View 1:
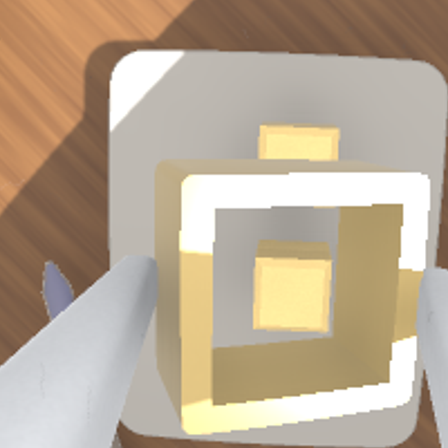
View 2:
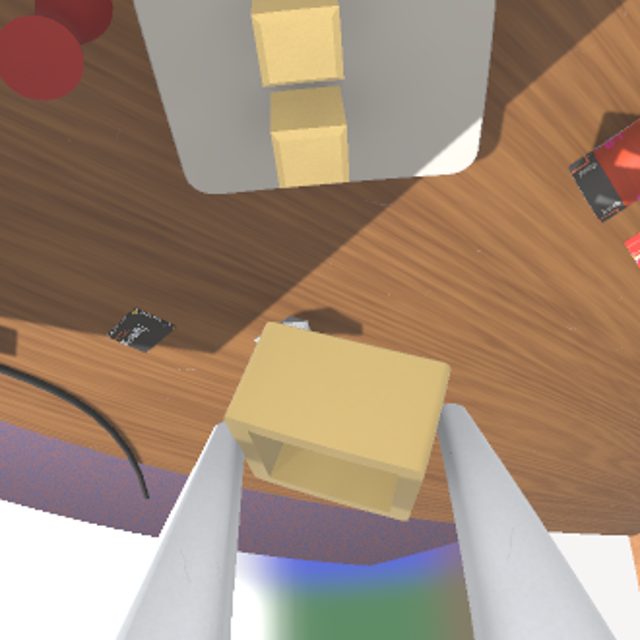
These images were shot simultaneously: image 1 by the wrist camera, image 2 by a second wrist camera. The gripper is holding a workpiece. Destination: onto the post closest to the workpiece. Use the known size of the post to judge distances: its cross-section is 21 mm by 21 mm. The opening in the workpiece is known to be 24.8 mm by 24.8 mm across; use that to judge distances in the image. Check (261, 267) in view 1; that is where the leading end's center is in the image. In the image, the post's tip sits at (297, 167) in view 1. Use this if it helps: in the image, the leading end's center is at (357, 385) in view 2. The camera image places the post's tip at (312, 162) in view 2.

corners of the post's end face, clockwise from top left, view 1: (266, 134), (331, 136), (328, 201), (264, 198)
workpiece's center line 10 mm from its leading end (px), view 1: (284, 285)
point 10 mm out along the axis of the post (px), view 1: (298, 172)
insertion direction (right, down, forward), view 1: [0.03, -0.18, 0.98]
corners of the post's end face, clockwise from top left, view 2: (278, 141), (340, 135), (343, 182), (285, 187)
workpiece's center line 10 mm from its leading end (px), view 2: (341, 432)
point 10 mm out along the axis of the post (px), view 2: (314, 185)
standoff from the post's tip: 74.2 mm
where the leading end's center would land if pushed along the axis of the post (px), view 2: (330, 143)
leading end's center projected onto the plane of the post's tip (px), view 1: (275, 190)
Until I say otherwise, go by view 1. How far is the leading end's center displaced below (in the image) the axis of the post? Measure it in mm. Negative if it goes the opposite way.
+6.0
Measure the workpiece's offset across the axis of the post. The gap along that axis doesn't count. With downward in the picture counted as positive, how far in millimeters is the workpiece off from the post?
+6.0 mm
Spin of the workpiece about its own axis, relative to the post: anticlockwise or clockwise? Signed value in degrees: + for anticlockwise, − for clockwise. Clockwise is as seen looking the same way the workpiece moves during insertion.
0.0
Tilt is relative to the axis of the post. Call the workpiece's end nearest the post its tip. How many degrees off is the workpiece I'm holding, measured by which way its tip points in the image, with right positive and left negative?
-21.2°
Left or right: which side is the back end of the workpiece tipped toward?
Right
